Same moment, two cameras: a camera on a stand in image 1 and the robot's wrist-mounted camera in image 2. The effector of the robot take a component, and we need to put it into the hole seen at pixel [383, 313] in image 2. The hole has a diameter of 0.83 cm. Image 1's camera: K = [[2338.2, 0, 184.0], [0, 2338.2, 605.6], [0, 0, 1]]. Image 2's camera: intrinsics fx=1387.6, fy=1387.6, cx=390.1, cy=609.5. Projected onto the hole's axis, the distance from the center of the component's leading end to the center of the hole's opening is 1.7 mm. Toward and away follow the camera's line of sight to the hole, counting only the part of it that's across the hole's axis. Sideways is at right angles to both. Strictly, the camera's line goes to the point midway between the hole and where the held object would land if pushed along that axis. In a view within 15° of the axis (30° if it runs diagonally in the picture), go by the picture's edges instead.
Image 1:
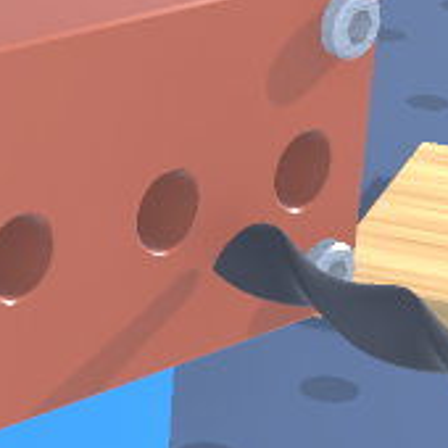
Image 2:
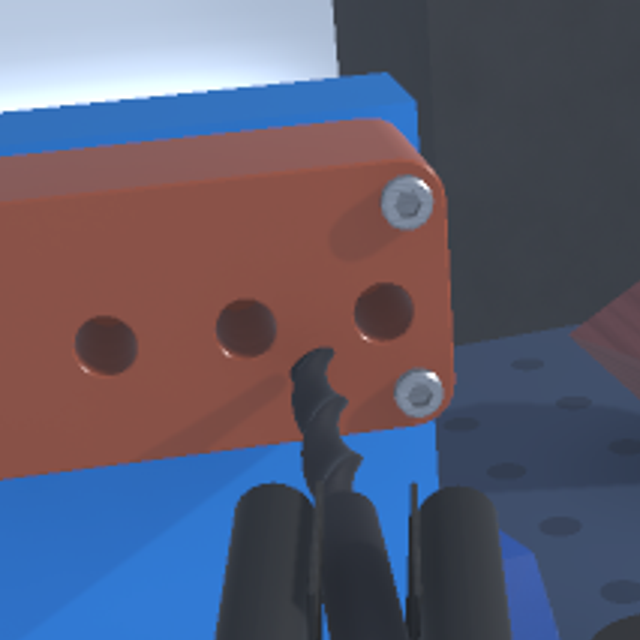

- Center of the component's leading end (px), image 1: (238, 248)
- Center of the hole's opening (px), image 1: (304, 171)
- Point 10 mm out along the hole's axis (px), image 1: (376, 201)
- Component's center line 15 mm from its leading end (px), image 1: (343, 299)
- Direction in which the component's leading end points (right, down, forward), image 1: [-0.66, -0.42, 0.62]
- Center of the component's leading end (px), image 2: (311, 363)
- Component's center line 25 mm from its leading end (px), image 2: (326, 434)
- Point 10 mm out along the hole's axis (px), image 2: (395, 337)
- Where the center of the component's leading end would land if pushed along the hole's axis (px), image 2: (310, 359)
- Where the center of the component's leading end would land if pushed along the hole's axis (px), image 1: (226, 243)
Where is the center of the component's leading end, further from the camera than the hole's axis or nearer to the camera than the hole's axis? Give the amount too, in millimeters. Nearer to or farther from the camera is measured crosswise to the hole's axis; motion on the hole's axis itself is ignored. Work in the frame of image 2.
2 mm further
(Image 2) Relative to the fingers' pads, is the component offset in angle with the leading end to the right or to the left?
Left
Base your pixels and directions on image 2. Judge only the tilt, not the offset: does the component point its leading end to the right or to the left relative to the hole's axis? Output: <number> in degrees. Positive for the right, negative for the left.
2
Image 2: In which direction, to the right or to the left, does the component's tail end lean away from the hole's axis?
Left
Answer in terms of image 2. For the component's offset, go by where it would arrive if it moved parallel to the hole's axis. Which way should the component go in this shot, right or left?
It should go right.
